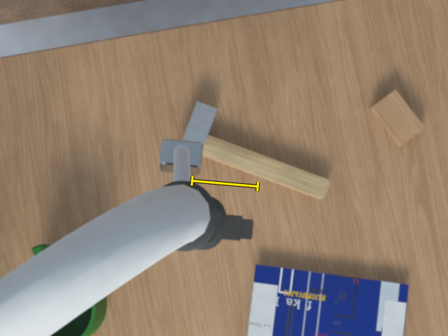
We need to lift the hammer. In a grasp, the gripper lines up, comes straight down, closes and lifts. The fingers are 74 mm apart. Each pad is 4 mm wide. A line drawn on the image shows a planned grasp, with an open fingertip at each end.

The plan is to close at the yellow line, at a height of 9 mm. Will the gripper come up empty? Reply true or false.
true
